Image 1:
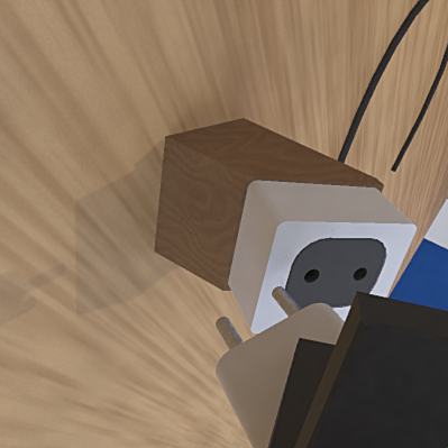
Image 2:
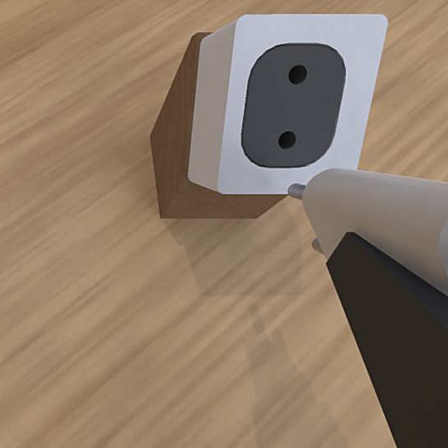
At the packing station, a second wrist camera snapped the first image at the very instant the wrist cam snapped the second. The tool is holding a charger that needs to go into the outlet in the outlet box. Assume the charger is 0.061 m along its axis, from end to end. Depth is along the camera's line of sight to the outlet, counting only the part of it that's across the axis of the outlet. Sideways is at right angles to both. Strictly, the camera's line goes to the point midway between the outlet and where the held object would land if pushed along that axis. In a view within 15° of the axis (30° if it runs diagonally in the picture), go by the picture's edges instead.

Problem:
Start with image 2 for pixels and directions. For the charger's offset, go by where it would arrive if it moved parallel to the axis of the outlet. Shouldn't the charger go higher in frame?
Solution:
Yes

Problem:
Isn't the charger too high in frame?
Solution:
No

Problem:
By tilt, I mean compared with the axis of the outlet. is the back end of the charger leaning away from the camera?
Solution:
no

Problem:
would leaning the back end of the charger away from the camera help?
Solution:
yes

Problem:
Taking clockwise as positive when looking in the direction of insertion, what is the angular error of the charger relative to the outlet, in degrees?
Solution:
-29°

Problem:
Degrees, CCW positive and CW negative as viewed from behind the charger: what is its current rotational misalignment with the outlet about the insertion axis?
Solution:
29°

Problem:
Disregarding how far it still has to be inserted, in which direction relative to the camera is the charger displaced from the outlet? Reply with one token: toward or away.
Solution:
away

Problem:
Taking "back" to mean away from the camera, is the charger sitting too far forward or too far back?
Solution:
too far back

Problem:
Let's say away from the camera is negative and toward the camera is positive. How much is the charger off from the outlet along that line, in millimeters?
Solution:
-9.9 mm

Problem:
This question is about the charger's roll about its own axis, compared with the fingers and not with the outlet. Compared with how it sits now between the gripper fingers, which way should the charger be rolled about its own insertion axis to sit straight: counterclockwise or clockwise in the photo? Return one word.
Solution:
clockwise

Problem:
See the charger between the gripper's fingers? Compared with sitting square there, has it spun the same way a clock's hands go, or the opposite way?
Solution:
It has spun the opposite way to a clock's hands, by 29°.
